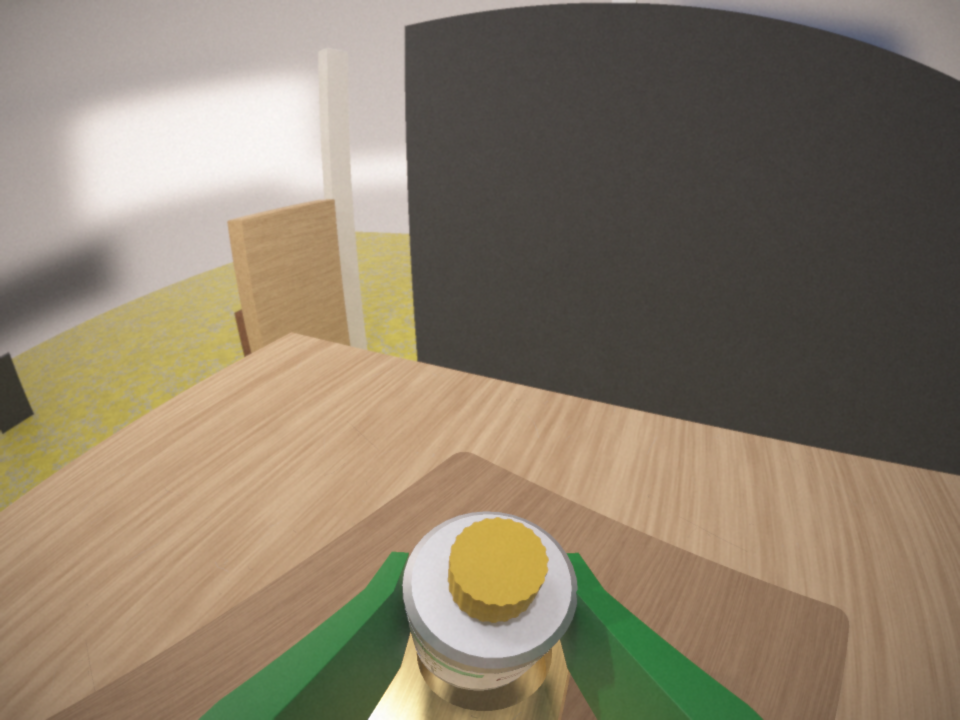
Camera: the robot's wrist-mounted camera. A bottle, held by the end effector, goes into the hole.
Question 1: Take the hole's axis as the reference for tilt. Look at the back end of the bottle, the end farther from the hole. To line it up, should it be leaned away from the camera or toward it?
Away
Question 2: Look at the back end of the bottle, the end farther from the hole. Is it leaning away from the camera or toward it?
Toward it
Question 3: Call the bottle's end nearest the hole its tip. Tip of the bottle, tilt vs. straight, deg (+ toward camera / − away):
-12°
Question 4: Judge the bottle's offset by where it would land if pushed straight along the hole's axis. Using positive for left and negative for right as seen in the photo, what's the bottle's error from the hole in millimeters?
+2.2 mm
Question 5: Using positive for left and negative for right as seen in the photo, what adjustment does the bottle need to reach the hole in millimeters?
-2.2 mm
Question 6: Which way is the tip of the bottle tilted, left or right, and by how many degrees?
Left, 5 degrees
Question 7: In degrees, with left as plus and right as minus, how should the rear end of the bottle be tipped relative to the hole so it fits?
+5°
